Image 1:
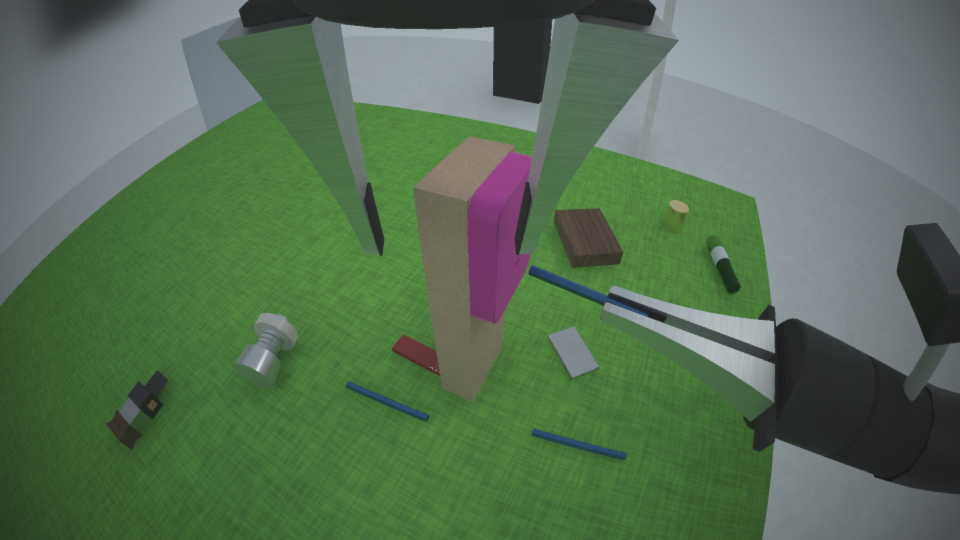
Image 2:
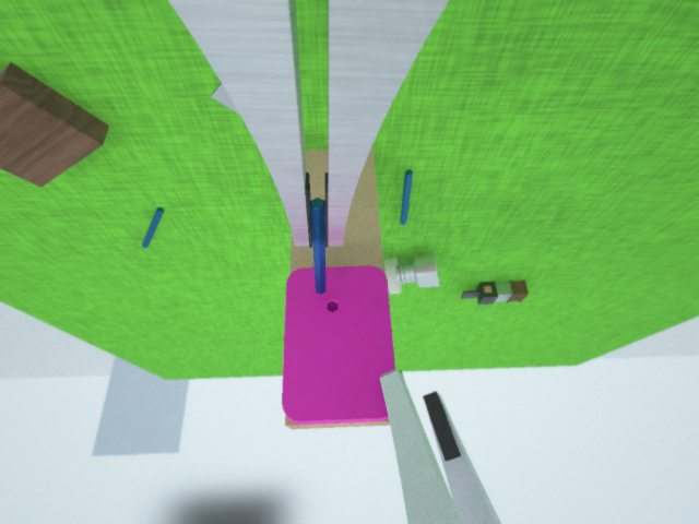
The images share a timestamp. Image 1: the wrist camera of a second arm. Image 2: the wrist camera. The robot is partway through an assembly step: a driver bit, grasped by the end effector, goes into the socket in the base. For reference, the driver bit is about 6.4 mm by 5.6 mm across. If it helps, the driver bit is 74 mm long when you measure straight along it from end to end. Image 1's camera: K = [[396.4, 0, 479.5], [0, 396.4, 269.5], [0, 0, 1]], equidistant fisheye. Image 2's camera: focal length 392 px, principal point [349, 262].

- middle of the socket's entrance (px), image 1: [517, 264]
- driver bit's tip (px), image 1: [530, 269]
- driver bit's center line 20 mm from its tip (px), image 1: [561, 282]
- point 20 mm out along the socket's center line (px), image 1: [550, 274]
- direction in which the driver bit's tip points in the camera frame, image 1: [-0.88, -0.37, 0.28]
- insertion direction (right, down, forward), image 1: [-0.91, -0.30, 0.30]
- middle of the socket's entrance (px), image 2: [332, 305]
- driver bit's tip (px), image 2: [320, 289]
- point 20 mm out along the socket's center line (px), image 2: [330, 291]
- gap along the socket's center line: 6.3 mm
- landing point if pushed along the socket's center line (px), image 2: [321, 294]
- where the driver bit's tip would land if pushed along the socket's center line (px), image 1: [520, 266]
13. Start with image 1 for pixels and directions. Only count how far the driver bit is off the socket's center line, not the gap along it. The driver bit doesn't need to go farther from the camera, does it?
No, it doesn't.
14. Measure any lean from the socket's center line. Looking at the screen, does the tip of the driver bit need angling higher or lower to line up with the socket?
Lower
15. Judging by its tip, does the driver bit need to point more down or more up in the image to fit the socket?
down
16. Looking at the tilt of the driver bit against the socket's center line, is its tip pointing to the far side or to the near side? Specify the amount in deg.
0.7° to the near side
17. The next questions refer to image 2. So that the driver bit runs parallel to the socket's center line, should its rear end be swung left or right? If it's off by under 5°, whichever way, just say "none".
none
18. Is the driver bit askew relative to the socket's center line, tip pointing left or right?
left
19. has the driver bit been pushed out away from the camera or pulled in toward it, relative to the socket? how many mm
pushed out away from the camera, 7.9 mm
